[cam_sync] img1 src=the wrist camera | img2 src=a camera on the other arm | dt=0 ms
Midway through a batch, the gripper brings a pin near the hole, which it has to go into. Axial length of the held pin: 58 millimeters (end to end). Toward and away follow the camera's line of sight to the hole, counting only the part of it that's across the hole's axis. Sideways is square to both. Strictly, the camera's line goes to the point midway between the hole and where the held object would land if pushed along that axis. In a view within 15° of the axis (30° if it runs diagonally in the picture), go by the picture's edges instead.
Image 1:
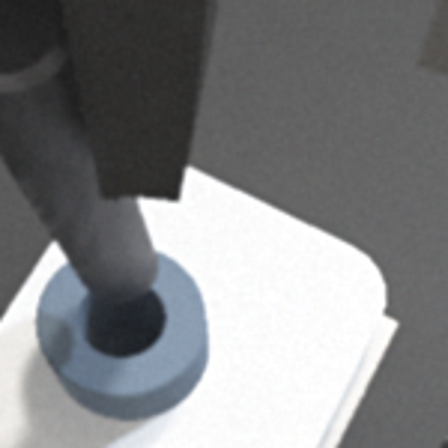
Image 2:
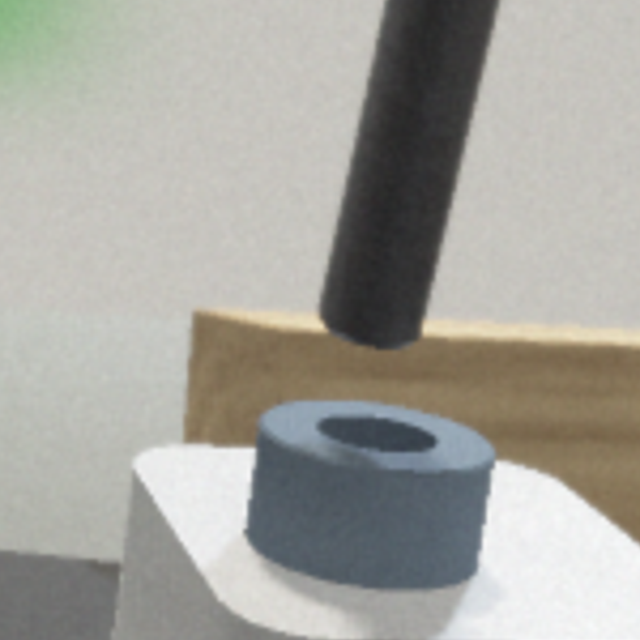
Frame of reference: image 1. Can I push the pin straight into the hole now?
No. Tilt the pin's rear end 3° right and 7° farther from the camera, pivoting on its tip. Shift the pin 2 mm left and 3 mm closer to the camera. Then push it straight in.
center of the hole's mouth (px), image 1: (122, 317)
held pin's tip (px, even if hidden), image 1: (118, 266)
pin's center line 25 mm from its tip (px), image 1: (83, 193)
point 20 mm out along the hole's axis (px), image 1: (101, 254)
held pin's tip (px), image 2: (367, 332)
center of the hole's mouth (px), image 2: (377, 433)
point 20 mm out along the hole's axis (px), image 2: (406, 228)
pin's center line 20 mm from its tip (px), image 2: (412, 132)
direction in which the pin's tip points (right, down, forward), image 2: [-0.18, 0.93, 0.31]
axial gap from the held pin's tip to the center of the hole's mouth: 9 mm
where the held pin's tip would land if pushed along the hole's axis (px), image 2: (354, 422)
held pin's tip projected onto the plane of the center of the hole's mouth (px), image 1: (127, 293)
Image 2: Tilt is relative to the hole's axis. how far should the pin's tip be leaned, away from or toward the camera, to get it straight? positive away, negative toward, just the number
-6°
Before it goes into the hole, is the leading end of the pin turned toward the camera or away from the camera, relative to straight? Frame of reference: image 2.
away
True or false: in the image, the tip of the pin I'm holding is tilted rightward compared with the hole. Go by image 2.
False
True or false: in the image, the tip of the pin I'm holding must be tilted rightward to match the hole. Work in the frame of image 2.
True
